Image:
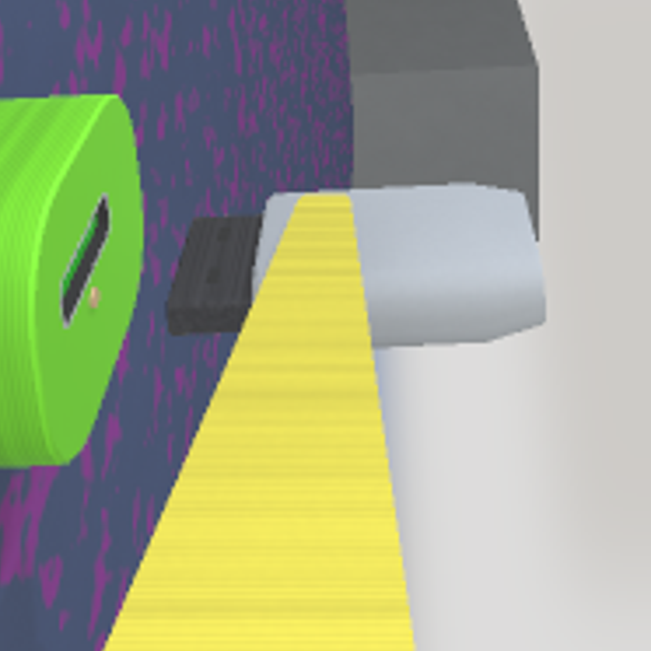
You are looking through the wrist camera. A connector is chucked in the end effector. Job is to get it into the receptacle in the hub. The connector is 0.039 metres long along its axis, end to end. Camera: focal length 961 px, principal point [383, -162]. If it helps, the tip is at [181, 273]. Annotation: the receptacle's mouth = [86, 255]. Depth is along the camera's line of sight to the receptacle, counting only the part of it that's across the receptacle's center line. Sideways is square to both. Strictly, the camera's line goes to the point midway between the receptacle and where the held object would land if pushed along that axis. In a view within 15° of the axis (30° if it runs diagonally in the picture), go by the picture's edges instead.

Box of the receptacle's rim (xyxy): [59, 192, 110, 329]
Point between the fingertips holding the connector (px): [326, 246]
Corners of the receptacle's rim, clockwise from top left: [105, 192], [110, 227], [65, 329], [59, 288]
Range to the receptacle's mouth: 11.3 cm
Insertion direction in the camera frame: [-1.00, 0.05, 0.00]
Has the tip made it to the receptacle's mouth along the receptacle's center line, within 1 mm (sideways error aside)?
No
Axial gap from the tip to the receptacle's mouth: 8.1 mm
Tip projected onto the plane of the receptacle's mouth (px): [108, 277]
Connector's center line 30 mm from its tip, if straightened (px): [452, 258]
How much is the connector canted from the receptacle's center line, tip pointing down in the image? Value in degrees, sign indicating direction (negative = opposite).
0
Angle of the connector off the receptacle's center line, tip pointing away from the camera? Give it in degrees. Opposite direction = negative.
0
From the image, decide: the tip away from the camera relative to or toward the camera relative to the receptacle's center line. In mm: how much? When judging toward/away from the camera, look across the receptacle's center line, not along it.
Away, 8.3 mm
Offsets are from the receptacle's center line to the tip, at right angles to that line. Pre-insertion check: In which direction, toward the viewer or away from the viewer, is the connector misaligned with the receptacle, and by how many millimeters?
Away from the viewer, 8.3 mm
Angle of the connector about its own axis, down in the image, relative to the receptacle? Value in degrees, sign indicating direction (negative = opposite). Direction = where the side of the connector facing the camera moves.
0
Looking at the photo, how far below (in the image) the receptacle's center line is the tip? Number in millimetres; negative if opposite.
+2.2
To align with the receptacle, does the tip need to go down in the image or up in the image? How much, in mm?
Up, 2.2 mm
